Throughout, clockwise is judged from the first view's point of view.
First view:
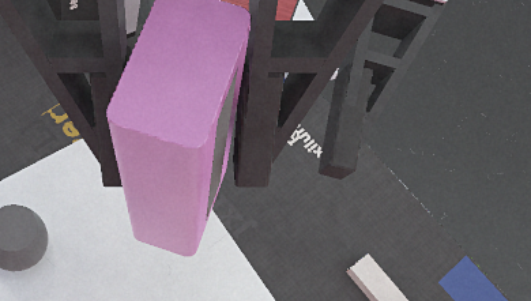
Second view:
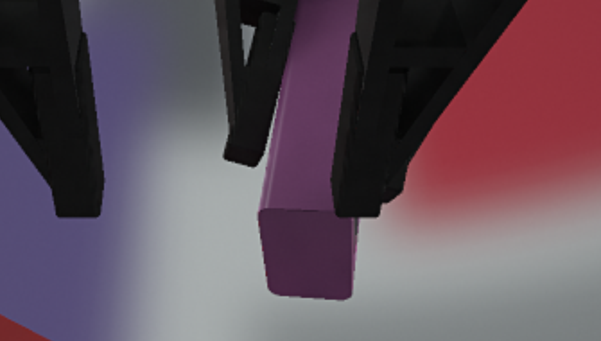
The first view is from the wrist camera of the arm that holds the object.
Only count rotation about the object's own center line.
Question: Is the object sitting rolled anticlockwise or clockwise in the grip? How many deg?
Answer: clockwise, 19.5°
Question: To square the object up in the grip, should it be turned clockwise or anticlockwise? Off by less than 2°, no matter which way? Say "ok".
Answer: anticlockwise
